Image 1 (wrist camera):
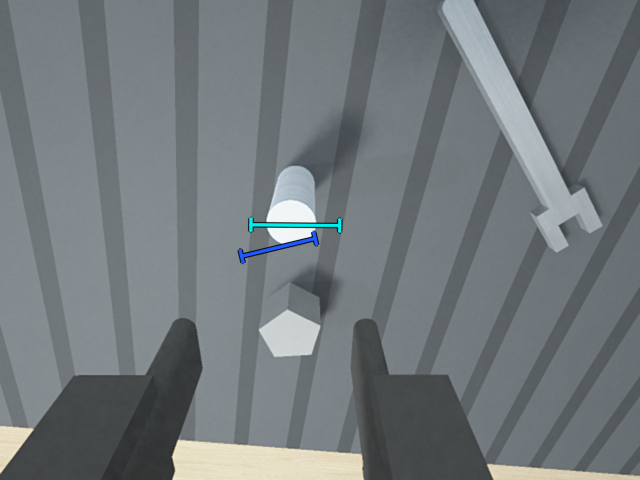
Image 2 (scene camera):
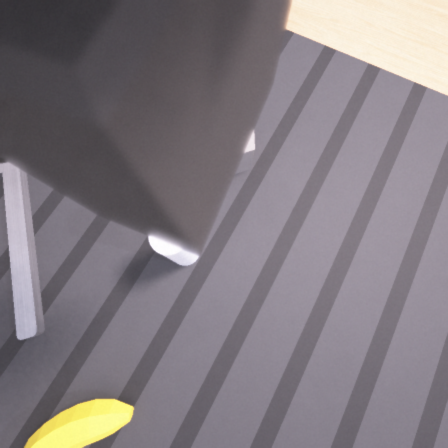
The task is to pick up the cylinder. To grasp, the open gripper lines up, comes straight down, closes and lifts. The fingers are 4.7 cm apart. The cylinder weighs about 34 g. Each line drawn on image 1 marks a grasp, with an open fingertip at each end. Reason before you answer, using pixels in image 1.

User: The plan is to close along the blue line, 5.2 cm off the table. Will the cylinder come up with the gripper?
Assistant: Open fingertips: (241, 256) and (315, 238)
Way in: a finger hits the cylinder at (311, 234).
Answer: No
